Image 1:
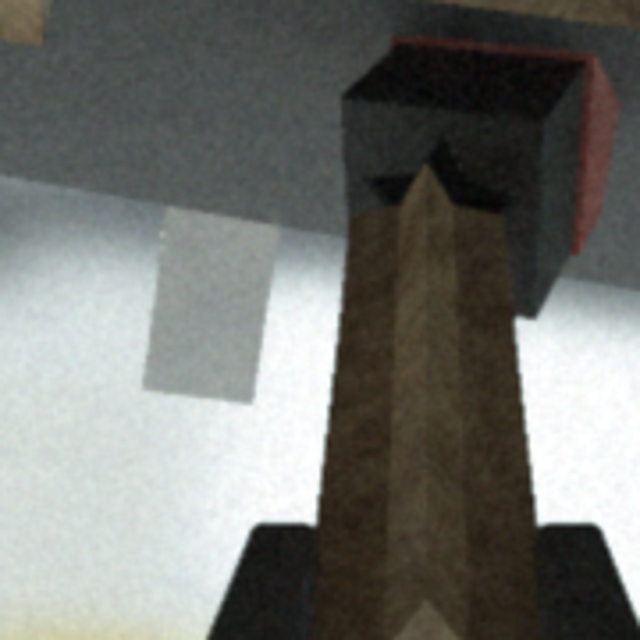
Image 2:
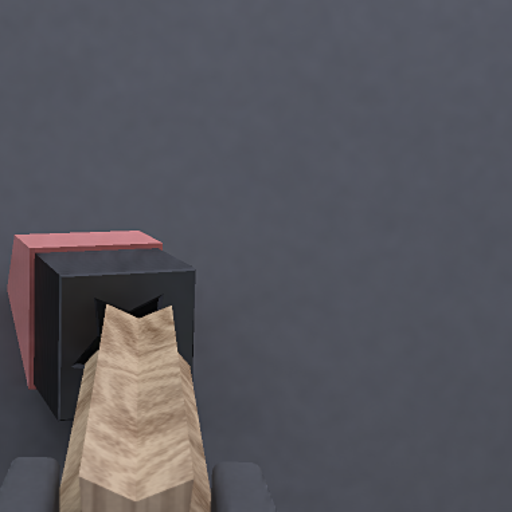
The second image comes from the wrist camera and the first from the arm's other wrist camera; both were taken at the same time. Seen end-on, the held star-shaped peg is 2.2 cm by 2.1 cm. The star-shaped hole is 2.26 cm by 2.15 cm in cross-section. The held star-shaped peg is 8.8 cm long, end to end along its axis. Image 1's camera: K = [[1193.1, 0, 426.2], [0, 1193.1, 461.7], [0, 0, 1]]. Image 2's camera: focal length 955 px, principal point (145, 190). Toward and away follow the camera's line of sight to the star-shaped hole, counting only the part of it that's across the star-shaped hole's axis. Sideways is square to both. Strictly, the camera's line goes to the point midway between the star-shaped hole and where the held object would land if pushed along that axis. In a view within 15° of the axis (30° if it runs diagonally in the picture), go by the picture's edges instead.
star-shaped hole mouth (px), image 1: (440, 212)
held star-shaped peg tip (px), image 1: (426, 238)
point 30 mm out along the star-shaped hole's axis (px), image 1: (370, 308)
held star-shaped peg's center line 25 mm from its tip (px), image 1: (426, 326)
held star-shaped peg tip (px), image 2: (138, 348)
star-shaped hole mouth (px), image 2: (128, 344)
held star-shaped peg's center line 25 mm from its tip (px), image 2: (137, 385)
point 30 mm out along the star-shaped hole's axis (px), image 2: (176, 387)
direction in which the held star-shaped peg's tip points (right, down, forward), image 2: [0.00, -0.11, 0.99]
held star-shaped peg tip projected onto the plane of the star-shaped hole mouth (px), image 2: (128, 339)
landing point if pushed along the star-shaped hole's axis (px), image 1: (440, 219)

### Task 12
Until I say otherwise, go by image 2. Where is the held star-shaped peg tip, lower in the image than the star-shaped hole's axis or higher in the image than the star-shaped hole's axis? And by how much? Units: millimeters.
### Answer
higher, 1.0 mm

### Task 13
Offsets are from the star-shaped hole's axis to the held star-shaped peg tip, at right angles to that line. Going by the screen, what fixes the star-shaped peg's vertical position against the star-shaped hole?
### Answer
Bring it lower

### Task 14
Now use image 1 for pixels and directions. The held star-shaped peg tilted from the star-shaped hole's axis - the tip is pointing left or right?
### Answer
left

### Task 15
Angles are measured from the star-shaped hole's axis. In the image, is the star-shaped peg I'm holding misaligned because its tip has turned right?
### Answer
No
